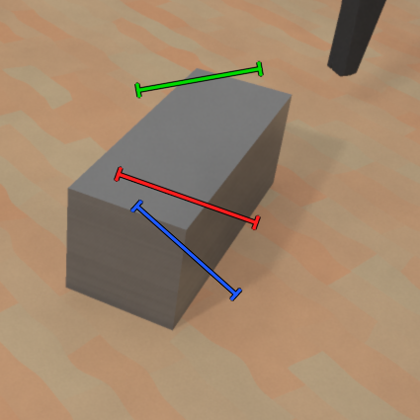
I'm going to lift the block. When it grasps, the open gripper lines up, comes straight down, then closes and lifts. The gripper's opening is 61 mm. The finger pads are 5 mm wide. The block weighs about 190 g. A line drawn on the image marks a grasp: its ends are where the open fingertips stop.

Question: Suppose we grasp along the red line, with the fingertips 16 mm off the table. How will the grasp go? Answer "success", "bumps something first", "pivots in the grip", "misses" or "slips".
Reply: success
